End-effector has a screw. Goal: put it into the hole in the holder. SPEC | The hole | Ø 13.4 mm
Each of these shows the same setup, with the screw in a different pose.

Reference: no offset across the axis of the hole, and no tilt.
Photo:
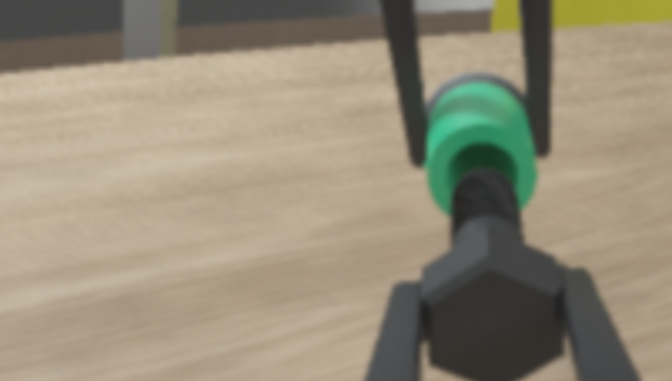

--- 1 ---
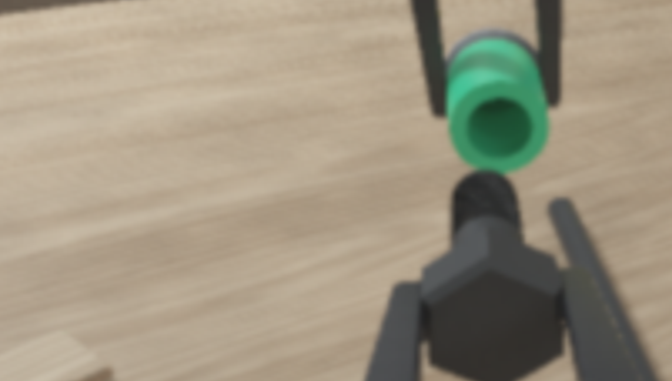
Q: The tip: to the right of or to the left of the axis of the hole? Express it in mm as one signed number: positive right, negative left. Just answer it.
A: -4
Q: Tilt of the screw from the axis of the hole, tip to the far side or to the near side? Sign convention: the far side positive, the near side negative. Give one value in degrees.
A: 4

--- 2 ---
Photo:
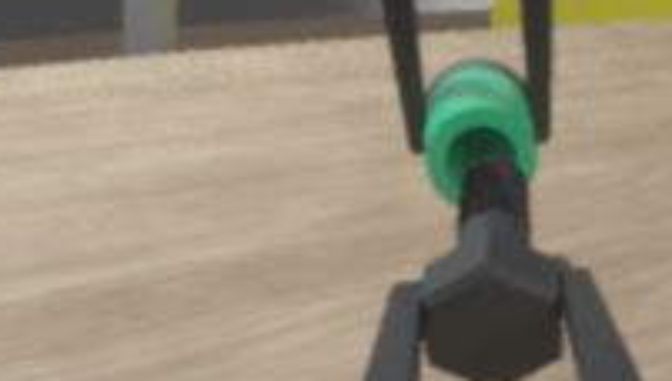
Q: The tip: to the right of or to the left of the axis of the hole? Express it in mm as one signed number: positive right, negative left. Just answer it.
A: 2
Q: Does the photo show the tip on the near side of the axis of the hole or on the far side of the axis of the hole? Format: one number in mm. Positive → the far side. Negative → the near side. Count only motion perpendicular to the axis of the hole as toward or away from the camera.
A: 1
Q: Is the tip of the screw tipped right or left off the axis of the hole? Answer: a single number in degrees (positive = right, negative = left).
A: 3
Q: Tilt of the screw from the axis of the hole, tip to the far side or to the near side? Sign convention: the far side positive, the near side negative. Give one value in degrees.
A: -4
